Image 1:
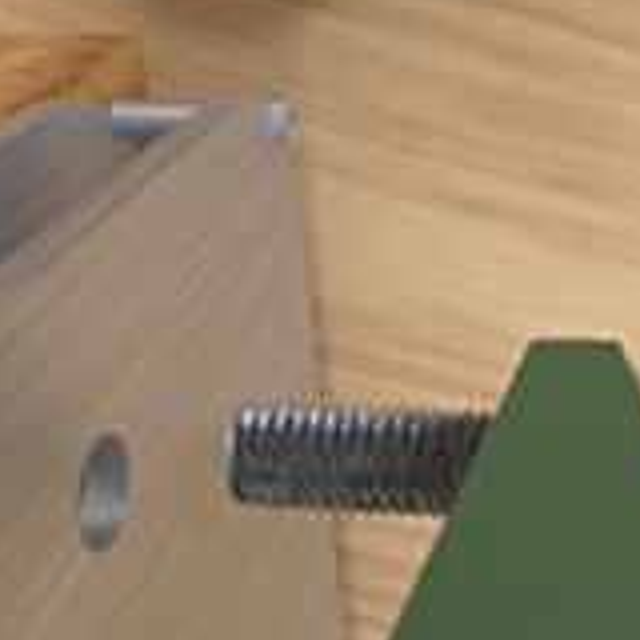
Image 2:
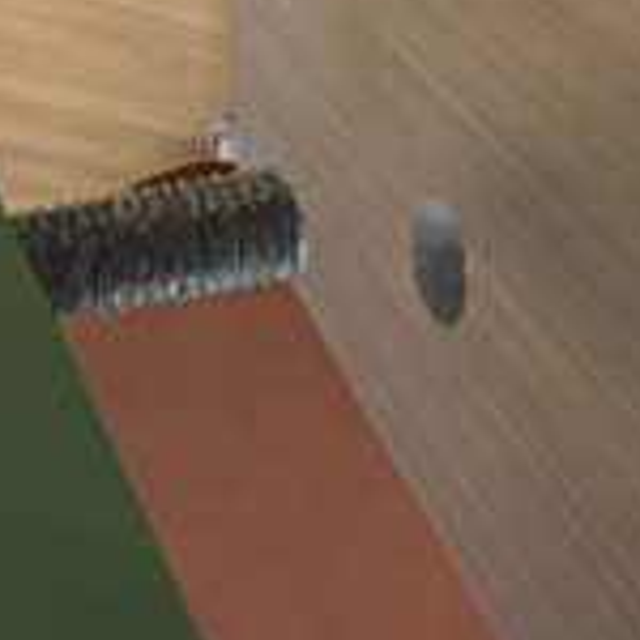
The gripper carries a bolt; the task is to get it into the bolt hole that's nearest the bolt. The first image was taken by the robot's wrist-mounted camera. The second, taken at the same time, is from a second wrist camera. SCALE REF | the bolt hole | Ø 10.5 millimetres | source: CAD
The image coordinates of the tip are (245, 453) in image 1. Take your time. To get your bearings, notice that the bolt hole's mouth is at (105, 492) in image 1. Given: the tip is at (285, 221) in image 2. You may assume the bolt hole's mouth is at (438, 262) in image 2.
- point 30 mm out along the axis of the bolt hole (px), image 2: (74, 280)
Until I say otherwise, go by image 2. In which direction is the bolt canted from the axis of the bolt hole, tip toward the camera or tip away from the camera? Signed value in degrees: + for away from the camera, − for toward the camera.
5
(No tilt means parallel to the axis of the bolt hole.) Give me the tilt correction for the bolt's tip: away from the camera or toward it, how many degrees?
Toward the camera, 5°
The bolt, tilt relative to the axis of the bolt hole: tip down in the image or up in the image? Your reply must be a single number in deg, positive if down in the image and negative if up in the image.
-7
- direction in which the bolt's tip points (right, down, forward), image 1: [-0.98, 0.00, 0.21]
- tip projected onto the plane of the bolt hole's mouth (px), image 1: (138, 451)
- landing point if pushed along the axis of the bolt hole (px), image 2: (403, 215)
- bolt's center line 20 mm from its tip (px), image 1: (449, 463)
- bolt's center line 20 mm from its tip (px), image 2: (63, 260)
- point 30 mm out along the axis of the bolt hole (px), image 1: (439, 499)
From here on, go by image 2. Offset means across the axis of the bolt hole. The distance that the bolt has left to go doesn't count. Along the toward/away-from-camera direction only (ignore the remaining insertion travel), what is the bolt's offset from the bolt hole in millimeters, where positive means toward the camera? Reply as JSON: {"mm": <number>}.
{"mm": -6.0}
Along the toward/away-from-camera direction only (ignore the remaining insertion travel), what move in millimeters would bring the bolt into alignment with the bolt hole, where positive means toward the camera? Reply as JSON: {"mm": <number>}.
{"mm": 6.0}
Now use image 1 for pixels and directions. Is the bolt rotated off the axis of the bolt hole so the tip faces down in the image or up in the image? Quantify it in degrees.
up, 2°
